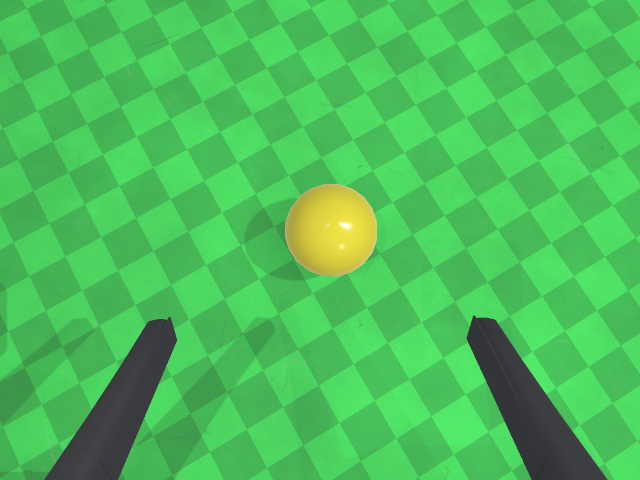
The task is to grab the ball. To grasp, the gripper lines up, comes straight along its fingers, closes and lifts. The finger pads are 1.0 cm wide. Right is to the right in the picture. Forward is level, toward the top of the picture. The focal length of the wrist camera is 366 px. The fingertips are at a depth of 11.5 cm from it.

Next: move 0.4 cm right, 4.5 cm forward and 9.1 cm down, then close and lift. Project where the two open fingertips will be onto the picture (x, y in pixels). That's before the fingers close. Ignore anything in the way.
(246, 233) and (406, 232)

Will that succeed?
Yes

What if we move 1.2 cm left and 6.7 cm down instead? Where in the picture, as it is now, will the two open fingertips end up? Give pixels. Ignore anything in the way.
(203, 315) and (390, 314)

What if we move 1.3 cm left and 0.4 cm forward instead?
(133, 316) and (428, 314)

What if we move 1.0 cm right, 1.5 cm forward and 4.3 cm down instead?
(236, 283) and (448, 282)

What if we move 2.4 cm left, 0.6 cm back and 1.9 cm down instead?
(127, 341) and (382, 339)

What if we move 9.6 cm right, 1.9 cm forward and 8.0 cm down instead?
(411, 279) and (583, 278)

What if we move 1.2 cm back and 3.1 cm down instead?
(202, 351) and (439, 349)

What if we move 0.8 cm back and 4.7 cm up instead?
(72, 396) and (576, 392)

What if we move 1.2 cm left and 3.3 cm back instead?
(126, 440) and (435, 437)
